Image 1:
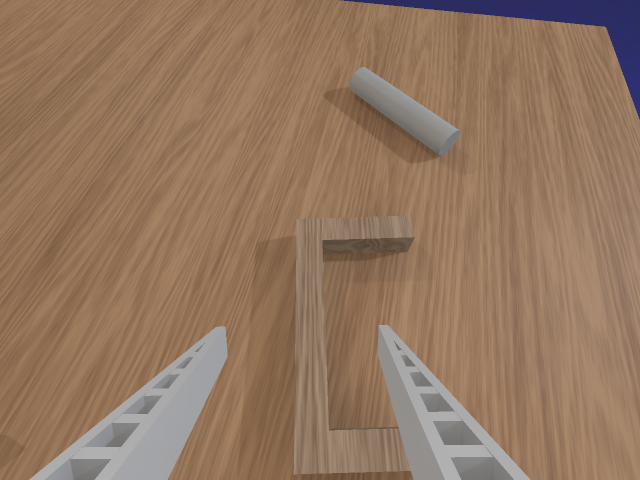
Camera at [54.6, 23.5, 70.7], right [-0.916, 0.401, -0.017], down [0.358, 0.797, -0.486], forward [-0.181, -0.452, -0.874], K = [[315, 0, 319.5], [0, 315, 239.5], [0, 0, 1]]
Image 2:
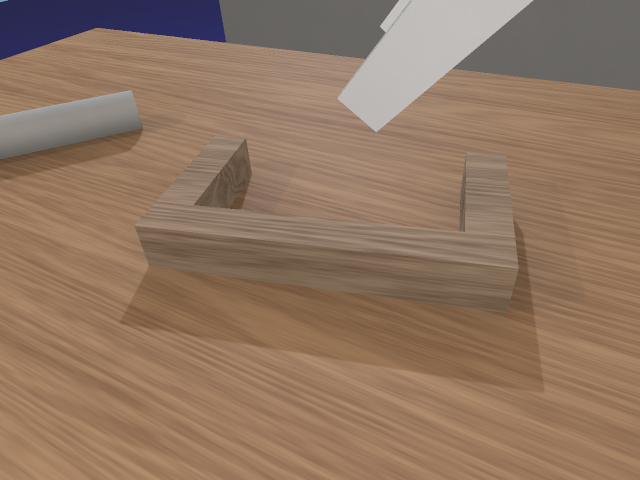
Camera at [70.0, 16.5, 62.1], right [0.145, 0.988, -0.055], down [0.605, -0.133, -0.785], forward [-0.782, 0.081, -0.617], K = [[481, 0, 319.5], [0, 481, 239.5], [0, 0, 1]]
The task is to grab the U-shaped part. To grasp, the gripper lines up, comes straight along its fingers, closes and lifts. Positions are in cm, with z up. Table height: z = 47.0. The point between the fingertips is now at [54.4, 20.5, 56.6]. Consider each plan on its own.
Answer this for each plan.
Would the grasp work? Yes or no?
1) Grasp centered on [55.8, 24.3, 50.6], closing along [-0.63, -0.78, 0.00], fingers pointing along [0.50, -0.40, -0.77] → No
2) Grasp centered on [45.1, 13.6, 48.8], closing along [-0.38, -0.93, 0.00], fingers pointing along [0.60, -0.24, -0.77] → Yes
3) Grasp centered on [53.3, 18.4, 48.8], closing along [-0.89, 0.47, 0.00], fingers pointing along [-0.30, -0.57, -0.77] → Yes
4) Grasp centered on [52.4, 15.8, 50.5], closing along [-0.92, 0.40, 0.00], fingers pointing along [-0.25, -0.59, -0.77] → No
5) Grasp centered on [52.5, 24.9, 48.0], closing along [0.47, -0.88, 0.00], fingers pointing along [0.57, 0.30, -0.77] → No
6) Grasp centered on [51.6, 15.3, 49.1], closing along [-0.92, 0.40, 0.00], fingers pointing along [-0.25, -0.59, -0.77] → Yes
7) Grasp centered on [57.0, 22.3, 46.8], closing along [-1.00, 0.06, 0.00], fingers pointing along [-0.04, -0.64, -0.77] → No
